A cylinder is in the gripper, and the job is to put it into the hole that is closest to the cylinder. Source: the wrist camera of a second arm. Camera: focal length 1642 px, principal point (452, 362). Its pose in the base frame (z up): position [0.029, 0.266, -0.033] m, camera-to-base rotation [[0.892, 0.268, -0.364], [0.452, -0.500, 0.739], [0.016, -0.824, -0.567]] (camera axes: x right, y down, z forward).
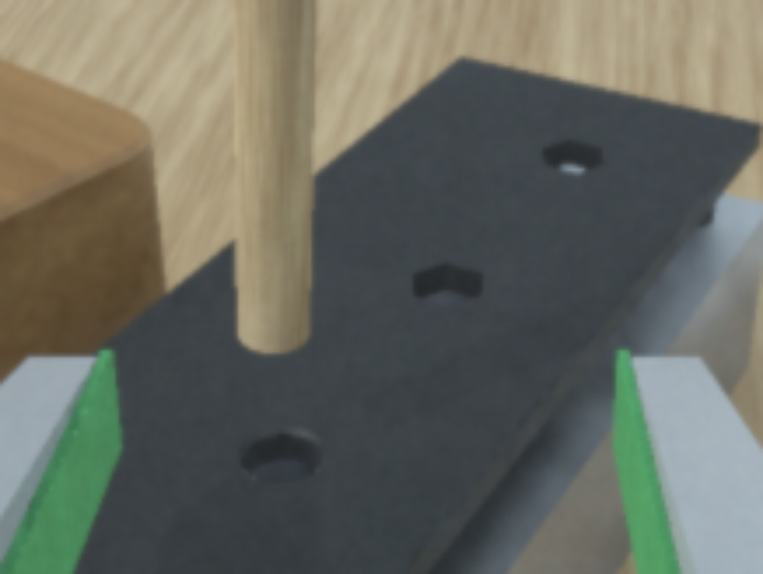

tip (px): (273, 330)
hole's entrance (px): (282, 454)
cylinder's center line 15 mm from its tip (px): (274, 171)
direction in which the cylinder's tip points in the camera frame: [-0.07, 0.77, 0.64]
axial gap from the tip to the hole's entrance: 13 mm
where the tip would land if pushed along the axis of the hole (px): (280, 462)
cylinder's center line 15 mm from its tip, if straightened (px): (264, 161)

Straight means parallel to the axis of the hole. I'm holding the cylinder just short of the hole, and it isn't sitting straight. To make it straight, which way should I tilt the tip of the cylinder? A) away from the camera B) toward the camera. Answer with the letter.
B

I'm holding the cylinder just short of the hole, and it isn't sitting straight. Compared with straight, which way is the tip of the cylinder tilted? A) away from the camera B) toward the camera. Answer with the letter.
A

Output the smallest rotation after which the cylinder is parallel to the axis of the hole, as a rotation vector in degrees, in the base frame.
[-3, -5, 0]

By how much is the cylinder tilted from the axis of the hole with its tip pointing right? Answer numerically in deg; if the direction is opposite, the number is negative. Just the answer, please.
-3

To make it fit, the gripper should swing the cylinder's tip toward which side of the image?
Right

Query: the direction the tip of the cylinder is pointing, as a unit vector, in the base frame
[-0.09, 0.05, -0.99]

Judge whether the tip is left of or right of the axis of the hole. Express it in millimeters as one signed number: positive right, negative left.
0
